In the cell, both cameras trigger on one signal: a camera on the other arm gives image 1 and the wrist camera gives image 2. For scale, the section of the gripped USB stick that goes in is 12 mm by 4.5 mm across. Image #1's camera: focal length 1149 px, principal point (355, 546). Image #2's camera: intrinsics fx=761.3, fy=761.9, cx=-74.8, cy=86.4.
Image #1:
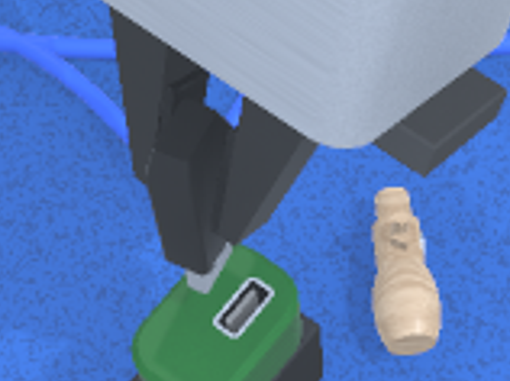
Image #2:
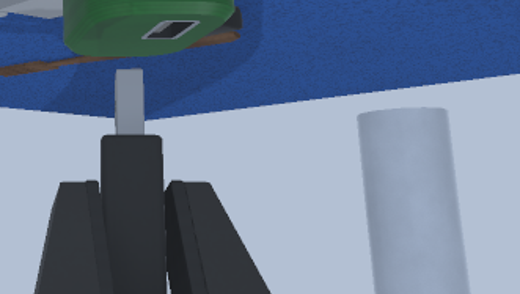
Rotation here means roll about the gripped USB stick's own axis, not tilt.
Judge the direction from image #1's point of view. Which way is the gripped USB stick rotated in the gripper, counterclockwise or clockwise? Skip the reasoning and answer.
Counterclockwise

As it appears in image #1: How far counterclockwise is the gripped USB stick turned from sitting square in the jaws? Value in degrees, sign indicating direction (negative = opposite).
12

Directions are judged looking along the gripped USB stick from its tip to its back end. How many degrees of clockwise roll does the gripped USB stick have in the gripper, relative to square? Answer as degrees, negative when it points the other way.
12

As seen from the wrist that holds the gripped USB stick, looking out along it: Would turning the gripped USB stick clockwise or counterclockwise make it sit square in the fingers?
Clockwise
